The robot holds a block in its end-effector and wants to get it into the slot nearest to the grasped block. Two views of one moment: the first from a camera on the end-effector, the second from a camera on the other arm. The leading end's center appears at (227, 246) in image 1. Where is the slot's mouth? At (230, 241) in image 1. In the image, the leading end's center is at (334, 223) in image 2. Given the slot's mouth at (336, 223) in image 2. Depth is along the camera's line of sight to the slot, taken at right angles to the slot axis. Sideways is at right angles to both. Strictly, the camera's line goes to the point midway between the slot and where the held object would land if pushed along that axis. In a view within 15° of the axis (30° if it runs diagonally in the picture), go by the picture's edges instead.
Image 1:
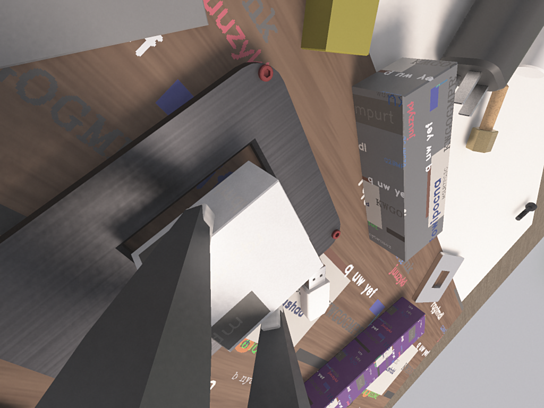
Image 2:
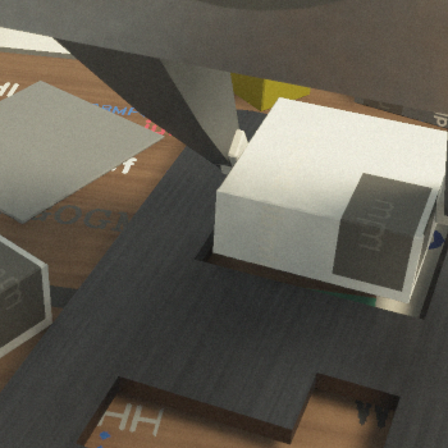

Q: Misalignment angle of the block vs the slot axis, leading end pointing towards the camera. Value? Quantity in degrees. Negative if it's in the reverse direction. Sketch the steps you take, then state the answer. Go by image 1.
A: If it were straight, the block would be seen about 42° from end-on
It's seen about 42° from end-on
Its rear end leans 42 - 42 = 0°
So: 0
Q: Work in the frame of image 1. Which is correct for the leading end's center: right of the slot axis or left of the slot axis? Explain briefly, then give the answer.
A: Leading end at (227, 246), slot at (230, 241)
Gap along the axis ≈ 1.5 mm
Pushed straight in, it lands at (225, 244)
Its miss has a component of 5.9 px left
Scale that way ≈ 2.51 px/mm
Offset = 5.9 / 2.51 = 2.4 mm
So: Left
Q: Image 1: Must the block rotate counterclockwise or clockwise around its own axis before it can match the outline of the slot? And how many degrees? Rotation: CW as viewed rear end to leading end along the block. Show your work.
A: Across its leading end, its midline runs from (175, 290) to (275, 206)
Matched to the slot, that would run from (175, 290) to (275, 206)
So it's rolled about 0°
So: 0°
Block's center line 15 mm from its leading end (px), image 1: (245, 267)
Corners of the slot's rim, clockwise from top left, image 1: (122, 247), (253, 144), (304, 236), (211, 319)
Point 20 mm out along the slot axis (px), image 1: (254, 268)
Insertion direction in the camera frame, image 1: [-0.53, -0.42, 0.73]
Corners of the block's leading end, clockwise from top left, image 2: (273, 156), (446, 196), (408, 304), (213, 253)
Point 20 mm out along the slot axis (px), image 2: (345, 162)
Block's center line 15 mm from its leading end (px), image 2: (341, 177)
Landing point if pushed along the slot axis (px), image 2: (333, 228)
